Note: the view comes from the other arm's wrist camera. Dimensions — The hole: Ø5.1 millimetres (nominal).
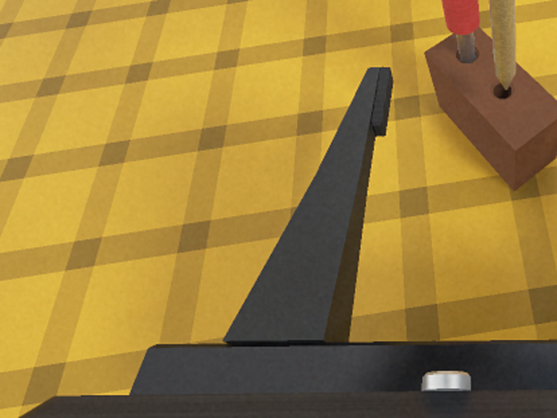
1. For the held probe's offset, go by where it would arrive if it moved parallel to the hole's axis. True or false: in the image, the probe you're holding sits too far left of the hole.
False

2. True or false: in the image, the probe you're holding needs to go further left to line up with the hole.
True

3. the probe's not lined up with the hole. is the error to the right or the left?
to the right

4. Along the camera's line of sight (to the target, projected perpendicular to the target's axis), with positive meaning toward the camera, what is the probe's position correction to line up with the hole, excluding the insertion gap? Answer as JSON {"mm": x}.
{"mm": -7.7}

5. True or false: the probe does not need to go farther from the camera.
False

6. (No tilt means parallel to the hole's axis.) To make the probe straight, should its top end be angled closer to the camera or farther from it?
It should be angled closer to the camera.

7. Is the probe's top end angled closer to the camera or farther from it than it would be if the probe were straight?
It's angled farther from the camera.
